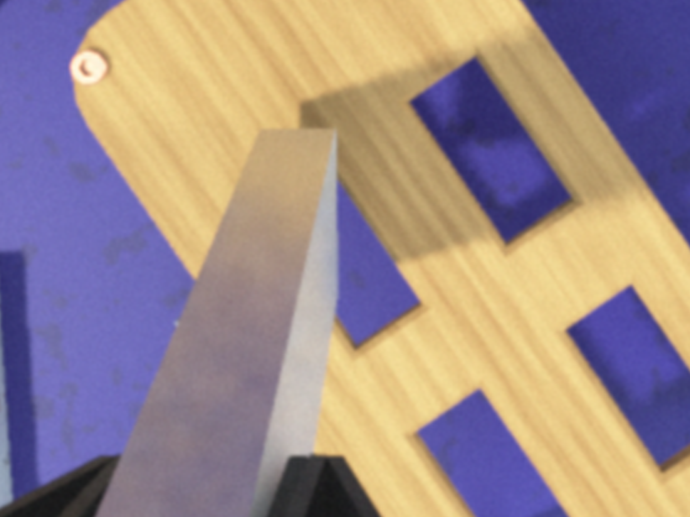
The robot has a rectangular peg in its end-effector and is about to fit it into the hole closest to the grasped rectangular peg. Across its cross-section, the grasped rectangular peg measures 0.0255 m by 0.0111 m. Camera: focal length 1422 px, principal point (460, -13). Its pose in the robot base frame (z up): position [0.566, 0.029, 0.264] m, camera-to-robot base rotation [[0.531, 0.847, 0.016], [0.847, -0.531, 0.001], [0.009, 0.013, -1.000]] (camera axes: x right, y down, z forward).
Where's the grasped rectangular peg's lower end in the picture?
(299, 212)
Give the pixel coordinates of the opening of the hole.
(338, 256)
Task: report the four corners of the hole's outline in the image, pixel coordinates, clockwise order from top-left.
(254, 207), (322, 160), (423, 305), (354, 353)
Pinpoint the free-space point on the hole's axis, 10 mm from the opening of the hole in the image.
(333, 270)
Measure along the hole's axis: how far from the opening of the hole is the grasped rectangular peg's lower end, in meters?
Hard to tell when looking along the axis: about 0.0020 to 0.0260 m. A look from the side would settle it.
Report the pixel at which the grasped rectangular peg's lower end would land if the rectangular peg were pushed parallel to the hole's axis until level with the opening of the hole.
(304, 204)
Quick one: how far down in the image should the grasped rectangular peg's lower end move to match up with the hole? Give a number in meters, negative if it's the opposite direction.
+0.0081
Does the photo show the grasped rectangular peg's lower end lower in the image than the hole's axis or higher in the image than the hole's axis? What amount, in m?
Higher, 0.0081 m
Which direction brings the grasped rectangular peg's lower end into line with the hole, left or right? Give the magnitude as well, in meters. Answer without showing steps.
Right, 0.0053 m
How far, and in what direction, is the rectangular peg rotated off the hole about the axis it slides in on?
34 degrees clockwise
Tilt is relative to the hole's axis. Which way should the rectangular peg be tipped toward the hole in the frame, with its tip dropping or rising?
dropping
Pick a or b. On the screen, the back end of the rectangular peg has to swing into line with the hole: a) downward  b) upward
b
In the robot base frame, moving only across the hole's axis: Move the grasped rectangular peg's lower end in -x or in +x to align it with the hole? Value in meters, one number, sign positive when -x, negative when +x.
-0.0097
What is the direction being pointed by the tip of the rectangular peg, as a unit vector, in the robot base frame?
[-0.14, 0.07, -0.99]
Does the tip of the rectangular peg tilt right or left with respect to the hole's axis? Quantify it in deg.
Left, 1°
